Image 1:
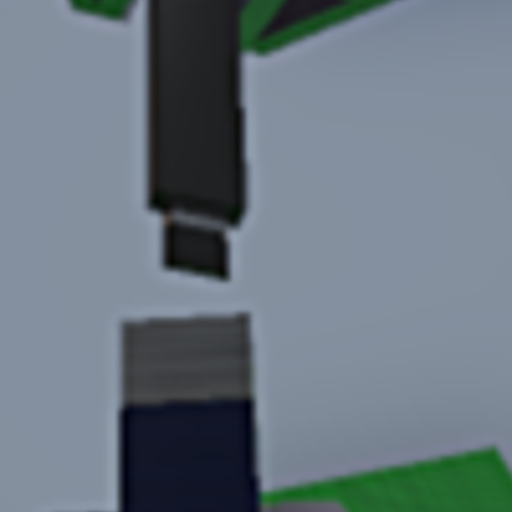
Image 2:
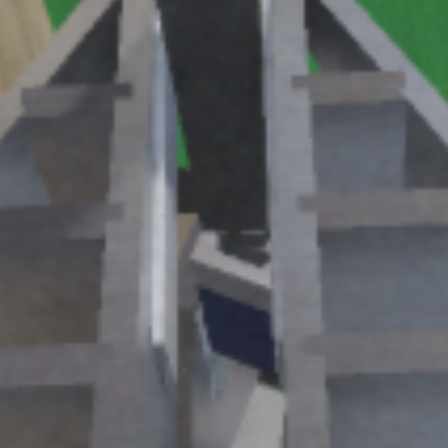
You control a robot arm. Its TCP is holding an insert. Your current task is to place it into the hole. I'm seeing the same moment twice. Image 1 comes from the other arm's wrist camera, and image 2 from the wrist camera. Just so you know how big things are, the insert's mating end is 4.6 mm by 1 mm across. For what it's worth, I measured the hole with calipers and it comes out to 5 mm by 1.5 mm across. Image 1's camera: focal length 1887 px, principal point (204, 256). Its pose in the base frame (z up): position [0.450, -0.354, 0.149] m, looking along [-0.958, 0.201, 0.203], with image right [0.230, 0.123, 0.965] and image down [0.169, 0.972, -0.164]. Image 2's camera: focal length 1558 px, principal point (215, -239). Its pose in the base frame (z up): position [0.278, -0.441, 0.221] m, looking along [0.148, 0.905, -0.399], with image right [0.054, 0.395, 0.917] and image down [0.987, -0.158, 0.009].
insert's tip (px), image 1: (198, 271)
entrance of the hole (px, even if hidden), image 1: (188, 338)
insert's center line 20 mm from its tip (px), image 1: (193, 46)
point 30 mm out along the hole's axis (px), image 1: (181, 1)
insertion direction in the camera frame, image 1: [0.02, 0.77, -0.63]
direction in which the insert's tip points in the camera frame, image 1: [0.02, 0.77, -0.63]
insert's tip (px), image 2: (244, 242)
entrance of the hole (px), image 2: (242, 251)
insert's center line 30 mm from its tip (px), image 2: (219, 71)
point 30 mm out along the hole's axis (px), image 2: (218, 88)
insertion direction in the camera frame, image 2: [0.07, 0.63, 0.77]
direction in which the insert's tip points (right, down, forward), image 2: [0.07, 0.63, 0.77]
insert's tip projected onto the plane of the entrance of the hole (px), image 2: (247, 263)
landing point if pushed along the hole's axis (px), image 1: (199, 329)
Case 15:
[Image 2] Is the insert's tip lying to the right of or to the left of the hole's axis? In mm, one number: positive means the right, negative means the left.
0
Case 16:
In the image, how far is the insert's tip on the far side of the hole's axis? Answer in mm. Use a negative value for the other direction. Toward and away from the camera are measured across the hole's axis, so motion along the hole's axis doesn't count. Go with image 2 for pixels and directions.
-1
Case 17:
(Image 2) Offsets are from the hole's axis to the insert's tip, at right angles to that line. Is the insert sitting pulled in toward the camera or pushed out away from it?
Pulled in toward the camera, 1 mm.
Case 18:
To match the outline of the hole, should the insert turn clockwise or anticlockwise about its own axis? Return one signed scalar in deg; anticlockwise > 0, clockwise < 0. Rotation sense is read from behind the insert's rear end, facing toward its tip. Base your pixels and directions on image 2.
-23
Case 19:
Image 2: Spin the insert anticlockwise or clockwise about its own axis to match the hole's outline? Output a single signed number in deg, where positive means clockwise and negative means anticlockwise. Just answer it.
23
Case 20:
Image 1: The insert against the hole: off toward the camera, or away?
toward the camera
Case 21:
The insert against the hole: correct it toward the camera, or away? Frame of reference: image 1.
away
